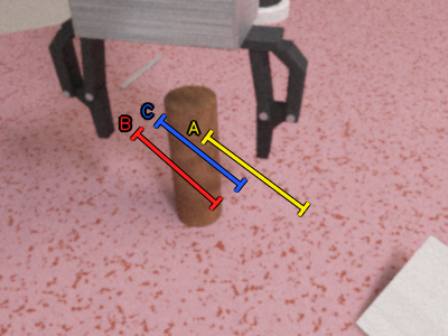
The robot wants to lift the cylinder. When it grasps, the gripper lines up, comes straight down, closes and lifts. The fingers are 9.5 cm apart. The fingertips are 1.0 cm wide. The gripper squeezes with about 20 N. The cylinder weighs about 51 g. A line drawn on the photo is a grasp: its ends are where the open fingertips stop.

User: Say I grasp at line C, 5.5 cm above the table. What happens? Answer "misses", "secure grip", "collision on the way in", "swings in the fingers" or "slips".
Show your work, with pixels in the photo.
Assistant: Open fingertips: (160, 121) and (240, 185)
Way in: clear.
The fingers overlap it by 4.1 cm from their tips.
Width at the pads: 3.4 cm
Once gripped, the pads press on it head-on.
Weight: about 51 g
Center of mass: (195, 158), 0.2 cm horizontally from the middle of where it's gripped
The pads can hold that.
Answer: secure grip
